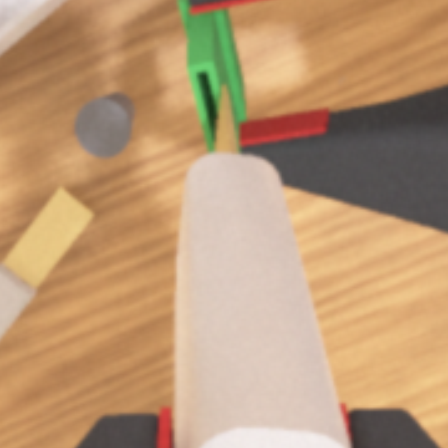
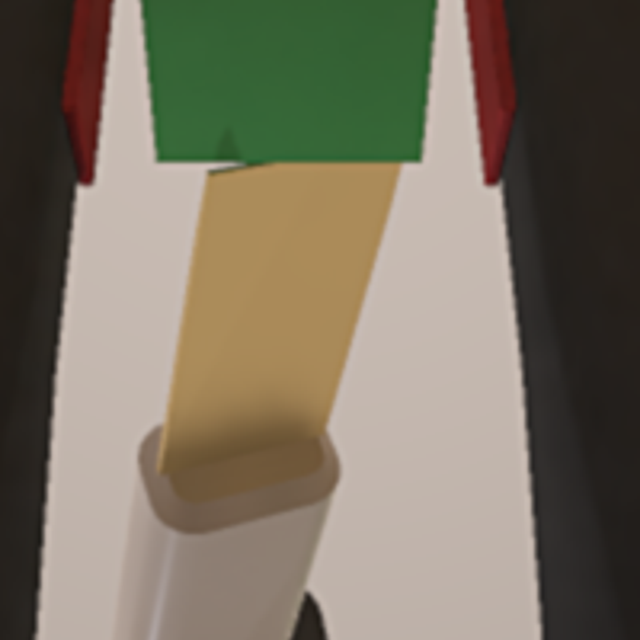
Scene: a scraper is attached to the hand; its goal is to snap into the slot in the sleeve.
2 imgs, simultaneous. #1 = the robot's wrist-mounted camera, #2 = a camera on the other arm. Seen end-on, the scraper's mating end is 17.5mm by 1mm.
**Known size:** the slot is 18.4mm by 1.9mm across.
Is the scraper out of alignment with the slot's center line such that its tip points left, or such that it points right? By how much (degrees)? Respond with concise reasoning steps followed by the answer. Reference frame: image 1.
Tip at [217, 139]
50 mm back along its center line: [229, 247]
If it were straight, that would be at [221, 304]
The difference has a component of 9.5 px right
At about 7.73 px/mm, that's 9.5 / 7.73 = 1.2 mm
Its back end leans asin(1.2 / 50) = 1° that way, so its tip points left
Answer: Left, 1 deg
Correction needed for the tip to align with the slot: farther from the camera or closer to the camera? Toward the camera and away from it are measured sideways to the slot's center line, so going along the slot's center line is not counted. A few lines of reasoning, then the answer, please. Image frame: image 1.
Image 1: tip at [217, 139], slot at [215, 125]
Image 2: tip at [310, 155], slot at [289, 142]
Let g be the gap along the axis, d the offset away from image 1's camera, and s the offset to the right in image 1
s ≈ 0.4 mm
In image 1 it looks 2.1 mm out along the axis: 0.4 g + 0.92 d = 2.1
In image 2 it looks 1.1 mm out along the axis: 0.67 g - 0.16 d + 0.73 s = 1.1
Solving: g = 1.6 mm, d = 1.6 mm
Answer: Closer
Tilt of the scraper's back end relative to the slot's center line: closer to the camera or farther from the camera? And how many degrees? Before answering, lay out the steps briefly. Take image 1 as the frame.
If it were straight, the scraper would be seen about 24° from end-on
It's seen about 15° from end-on
Its back end leans 24 - 15 = 9° closer to the camera, so its tip points farther from the camera
Answer: Closer, 9 deg
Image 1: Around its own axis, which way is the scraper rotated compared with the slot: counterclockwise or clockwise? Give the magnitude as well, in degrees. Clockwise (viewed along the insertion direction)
Clockwise, 20 deg
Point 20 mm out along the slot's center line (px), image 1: [215, 181]
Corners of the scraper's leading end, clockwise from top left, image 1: [222, 84], [225, 85], [213, 190], [210, 190]
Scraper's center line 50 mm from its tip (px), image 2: [232, 495]
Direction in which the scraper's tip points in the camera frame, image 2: [0.15, -0.78, -0.60]
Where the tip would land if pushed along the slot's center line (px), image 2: [310, 142]
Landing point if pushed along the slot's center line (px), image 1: [217, 135]
